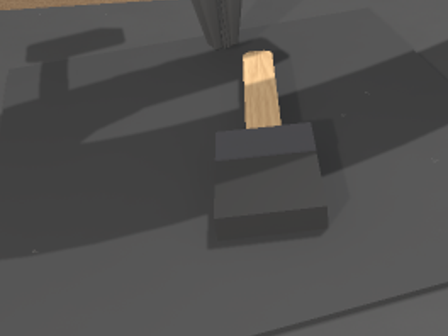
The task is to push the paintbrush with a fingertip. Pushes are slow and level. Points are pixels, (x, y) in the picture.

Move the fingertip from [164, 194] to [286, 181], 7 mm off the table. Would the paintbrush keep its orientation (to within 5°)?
No.
